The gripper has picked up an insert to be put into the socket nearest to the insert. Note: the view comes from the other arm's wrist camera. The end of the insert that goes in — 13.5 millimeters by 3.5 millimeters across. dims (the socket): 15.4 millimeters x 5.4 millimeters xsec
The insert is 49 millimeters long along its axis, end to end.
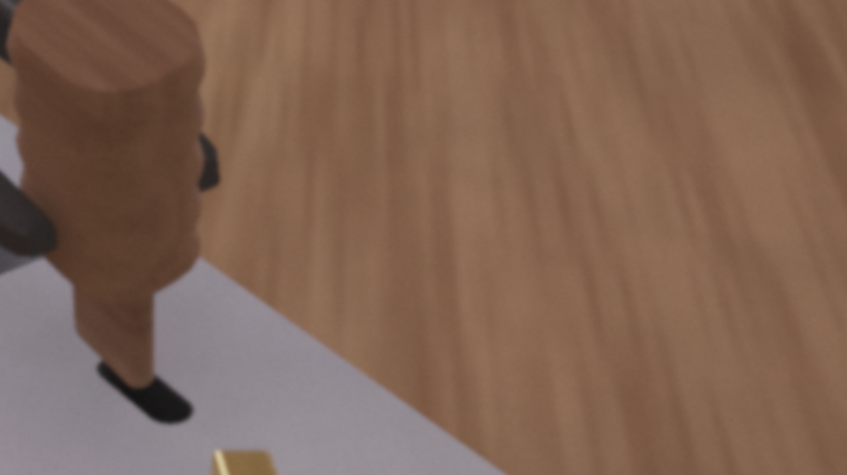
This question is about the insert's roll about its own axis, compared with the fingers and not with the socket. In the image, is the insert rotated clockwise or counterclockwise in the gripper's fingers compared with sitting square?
counterclockwise
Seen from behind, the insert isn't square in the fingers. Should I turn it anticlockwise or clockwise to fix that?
clockwise
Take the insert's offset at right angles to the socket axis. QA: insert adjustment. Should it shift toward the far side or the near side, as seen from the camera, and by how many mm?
Far side, 2.0 mm
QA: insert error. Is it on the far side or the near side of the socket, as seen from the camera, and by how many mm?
Near side, 2.0 mm
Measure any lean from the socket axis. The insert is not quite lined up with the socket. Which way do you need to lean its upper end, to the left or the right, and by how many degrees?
To the right, 2°
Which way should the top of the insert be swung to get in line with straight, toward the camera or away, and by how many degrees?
Away from the camera, 14°
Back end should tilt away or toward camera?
away
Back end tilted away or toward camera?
toward
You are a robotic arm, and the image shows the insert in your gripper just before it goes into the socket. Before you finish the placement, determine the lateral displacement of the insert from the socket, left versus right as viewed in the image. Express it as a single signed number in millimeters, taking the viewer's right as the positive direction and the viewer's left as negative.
-3.8 mm
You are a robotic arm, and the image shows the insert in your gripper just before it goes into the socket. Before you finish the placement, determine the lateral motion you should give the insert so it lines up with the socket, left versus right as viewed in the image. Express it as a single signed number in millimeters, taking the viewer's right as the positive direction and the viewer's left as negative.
+3.8 mm
